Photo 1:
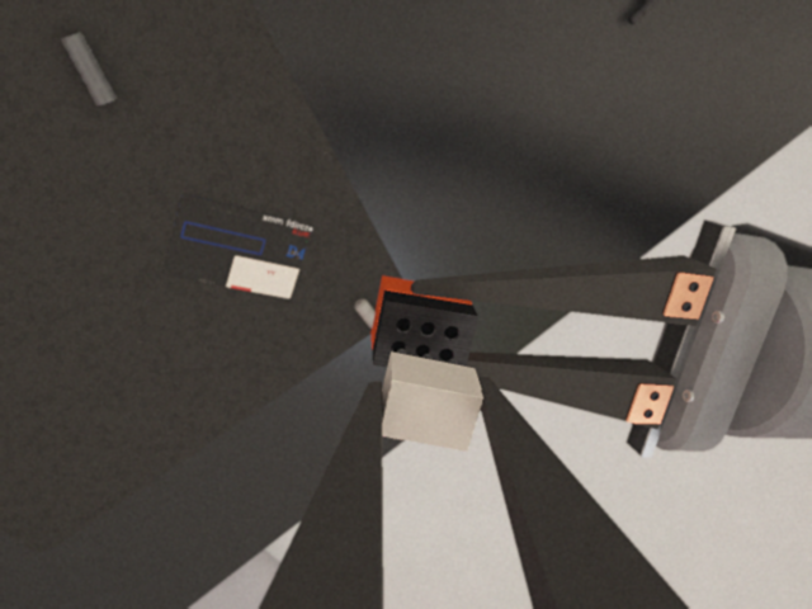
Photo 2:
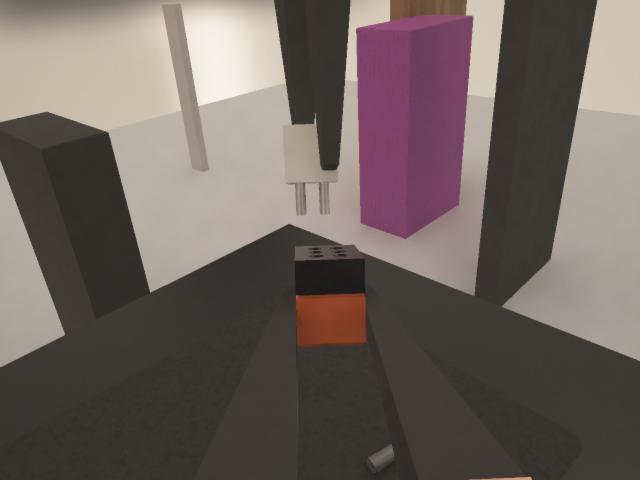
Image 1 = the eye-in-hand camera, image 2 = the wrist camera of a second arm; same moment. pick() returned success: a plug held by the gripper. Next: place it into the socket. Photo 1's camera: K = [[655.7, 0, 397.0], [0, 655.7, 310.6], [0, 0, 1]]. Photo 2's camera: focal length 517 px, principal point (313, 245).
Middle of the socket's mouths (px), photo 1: (425, 340)
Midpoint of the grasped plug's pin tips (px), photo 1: (424, 370)
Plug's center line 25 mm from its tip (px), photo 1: (429, 409)
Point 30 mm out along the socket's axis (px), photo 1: (436, 380)
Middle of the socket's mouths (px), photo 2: (327, 251)
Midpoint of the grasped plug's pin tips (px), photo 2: (313, 213)
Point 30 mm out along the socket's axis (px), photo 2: (325, 165)
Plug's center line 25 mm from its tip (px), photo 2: (310, 140)
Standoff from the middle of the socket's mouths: 14 mm
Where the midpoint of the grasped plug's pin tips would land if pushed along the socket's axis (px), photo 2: (314, 251)
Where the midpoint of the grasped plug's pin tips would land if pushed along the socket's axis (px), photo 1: (420, 352)

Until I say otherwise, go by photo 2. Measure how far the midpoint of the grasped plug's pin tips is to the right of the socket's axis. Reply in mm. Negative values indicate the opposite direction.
-5

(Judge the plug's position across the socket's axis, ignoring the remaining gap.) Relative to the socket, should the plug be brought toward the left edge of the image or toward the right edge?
It should be brought toward the right edge.

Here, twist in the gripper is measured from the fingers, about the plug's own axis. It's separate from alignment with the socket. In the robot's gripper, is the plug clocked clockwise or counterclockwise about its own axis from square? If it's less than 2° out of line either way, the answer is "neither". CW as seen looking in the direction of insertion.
Clockwise

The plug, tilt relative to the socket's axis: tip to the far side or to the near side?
Near side

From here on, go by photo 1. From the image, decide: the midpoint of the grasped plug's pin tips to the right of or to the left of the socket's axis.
Left

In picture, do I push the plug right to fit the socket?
Yes
